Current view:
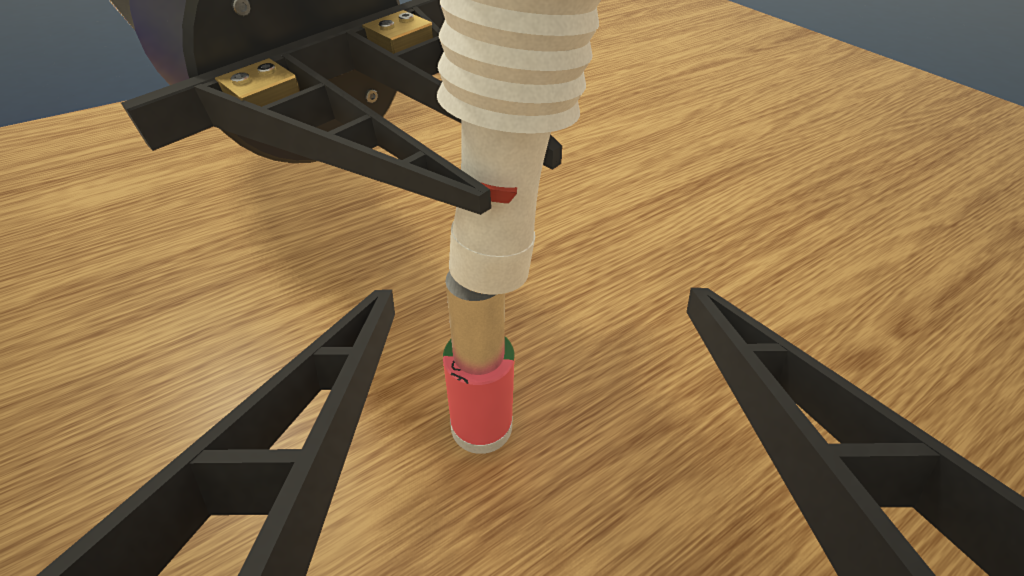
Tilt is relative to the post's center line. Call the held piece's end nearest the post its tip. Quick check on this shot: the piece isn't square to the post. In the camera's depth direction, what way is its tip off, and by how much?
Toward the camera, 5°
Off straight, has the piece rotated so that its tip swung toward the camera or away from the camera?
Toward the camera
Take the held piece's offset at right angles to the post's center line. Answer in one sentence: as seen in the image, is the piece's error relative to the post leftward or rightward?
Its error is rightward.
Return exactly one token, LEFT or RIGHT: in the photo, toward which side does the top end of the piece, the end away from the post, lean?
RIGHT
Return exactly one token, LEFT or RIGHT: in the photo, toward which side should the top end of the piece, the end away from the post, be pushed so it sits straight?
LEFT
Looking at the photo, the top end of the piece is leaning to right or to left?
right
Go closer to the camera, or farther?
Closer.
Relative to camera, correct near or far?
Near
